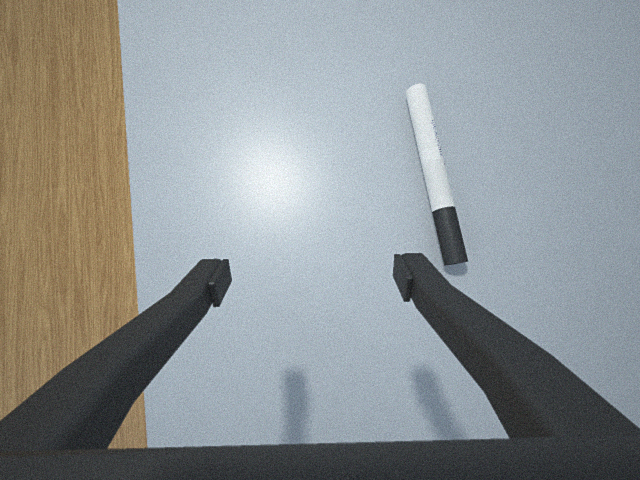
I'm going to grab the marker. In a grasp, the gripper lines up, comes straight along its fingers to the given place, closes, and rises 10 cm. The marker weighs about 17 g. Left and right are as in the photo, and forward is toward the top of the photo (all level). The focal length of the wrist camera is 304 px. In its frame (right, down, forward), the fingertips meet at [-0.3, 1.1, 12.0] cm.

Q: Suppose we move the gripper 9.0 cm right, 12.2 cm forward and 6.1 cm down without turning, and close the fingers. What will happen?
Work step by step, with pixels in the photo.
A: Open fingertips: [403, 94] and [499, 91]
Their height above the table: 4.4 cm
Way in: clear.
Between the pads: nothing. They close 3.1 cm short of it.
Answer: The fingers miss it, and close on air.
